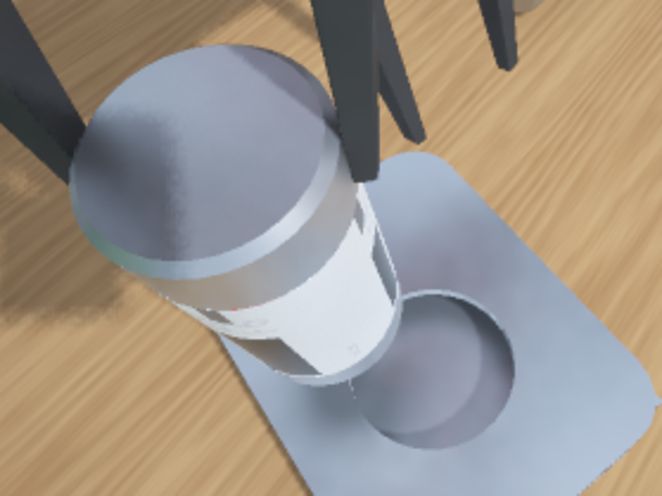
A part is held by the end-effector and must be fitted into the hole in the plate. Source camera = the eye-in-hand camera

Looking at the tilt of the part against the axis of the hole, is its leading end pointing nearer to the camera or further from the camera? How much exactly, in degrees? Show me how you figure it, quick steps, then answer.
Leading end at [327, 309]
50 mm back along its center line: [274, 240]
If it were straight, that would be at [289, 209]
The difference has a component of 25.3 px nearer to the camera
At about 3.86 px/mm, that's 25.3 / 3.86 = 6.6 mm
Its tail end leans asin(6.6 / 50) = 8° that way, so its leading end points further from the camera
Answer: further, 8°

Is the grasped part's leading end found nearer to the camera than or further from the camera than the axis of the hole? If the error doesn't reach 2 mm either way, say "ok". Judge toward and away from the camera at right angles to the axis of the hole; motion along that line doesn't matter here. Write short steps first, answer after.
Leading end at [327, 309], hole at [432, 363]
Gap along the axis ≈ 27.2 mm
Pushed straight in, it lands at [341, 346]
Its miss has a component of 40.2 px further from the camera
Scale that way ≈ 3.0 px/mm
Offset = 40.2 / 3.0 = 13.4 mm
Answer: further

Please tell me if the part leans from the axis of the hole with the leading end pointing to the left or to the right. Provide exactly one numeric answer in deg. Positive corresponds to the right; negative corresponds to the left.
5

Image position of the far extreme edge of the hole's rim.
[412, 292]

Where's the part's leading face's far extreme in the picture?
[314, 248]

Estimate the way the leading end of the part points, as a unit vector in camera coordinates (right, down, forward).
[0.04, 0.42, 0.91]

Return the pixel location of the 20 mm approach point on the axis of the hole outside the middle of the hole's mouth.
[430, 338]

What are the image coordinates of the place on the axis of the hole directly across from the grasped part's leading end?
[429, 328]
